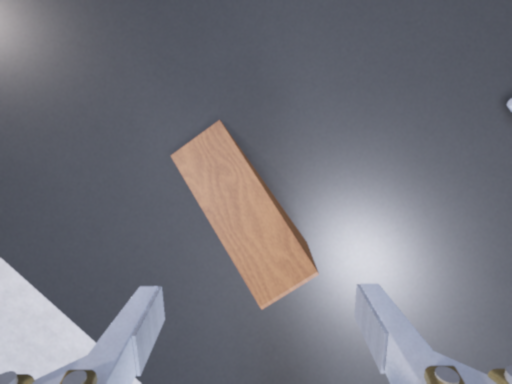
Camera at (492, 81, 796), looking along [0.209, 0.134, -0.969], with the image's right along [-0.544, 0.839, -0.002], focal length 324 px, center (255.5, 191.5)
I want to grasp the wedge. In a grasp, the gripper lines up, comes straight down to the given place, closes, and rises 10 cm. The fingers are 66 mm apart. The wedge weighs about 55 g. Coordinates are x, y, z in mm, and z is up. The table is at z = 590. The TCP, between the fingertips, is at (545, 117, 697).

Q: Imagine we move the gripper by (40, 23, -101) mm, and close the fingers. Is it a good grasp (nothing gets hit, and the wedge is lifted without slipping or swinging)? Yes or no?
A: No

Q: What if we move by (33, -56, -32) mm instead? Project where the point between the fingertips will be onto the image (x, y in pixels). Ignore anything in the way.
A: (109, 254)

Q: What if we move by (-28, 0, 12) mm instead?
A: (312, 254)

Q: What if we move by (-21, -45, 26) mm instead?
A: (148, 206)
